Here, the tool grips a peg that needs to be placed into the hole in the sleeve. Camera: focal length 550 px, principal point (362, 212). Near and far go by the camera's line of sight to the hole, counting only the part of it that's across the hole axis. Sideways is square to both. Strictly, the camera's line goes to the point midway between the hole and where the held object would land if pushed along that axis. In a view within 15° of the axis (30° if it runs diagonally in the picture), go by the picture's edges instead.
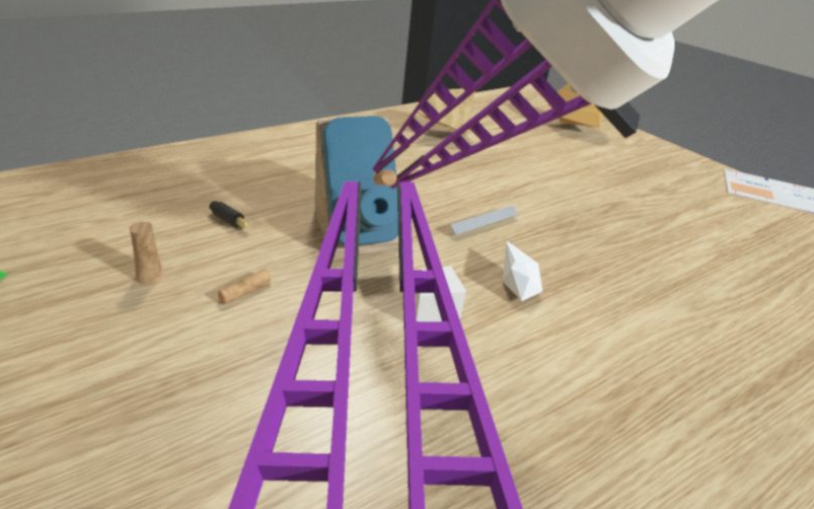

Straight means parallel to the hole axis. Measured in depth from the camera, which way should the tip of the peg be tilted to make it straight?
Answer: Toward the camera
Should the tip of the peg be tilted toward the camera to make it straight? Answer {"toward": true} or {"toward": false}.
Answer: {"toward": true}
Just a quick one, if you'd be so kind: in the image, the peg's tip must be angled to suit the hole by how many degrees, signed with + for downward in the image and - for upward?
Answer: +4.4°
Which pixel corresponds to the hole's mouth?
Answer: (380, 205)
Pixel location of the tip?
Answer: (379, 178)
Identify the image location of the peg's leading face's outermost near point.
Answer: (374, 180)
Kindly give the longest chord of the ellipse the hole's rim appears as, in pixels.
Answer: 16
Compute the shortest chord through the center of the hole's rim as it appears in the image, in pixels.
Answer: 15
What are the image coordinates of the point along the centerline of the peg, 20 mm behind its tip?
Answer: (384, 177)
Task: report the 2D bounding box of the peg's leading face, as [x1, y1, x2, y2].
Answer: [374, 172, 385, 183]
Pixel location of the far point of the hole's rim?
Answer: (387, 202)
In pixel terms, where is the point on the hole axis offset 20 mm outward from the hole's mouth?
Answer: (389, 202)
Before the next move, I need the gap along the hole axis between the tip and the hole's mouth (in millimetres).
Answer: 14
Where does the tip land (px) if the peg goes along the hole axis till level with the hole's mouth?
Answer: (374, 181)
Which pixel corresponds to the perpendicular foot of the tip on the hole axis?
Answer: (386, 203)
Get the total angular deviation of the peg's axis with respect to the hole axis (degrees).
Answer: 11.2
